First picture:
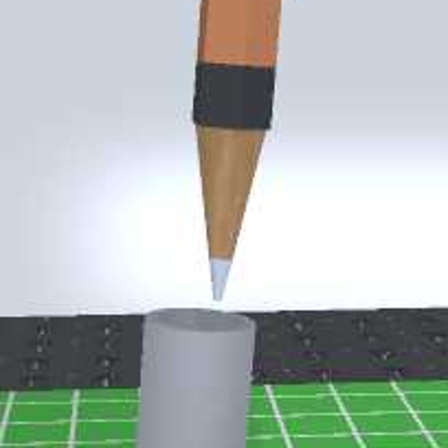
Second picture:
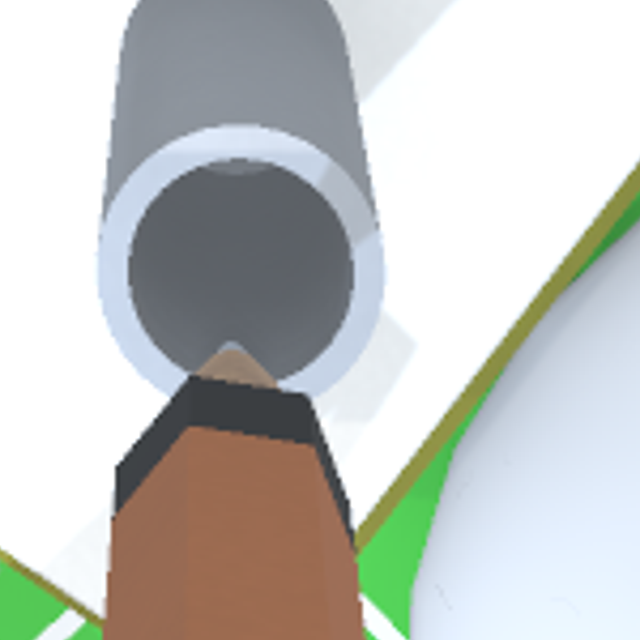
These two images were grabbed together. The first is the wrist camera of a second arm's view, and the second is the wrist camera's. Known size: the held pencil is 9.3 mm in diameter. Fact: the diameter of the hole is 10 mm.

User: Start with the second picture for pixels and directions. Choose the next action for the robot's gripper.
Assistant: Shift the held pencil 0.6 mm to the right and 2.7 mm toward the top of the picture. Then guide it straight in.
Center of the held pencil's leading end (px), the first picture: (217, 300)
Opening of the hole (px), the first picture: (200, 319)
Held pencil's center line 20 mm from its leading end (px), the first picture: (231, 124)
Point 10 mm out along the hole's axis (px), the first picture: (207, 234)
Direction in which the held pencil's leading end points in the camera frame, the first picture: [-0.08, 0.98, 0.18]
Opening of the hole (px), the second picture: (241, 274)
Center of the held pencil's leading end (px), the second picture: (230, 352)
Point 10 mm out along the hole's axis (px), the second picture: (243, 333)
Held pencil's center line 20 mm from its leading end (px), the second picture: (233, 486)
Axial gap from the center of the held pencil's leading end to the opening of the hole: 2.8 mm
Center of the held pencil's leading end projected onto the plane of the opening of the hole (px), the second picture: (230, 335)
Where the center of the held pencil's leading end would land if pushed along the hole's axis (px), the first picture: (215, 324)
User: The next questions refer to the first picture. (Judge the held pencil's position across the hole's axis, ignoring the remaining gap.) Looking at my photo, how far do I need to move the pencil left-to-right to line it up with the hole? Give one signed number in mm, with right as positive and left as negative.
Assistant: -1.8 mm
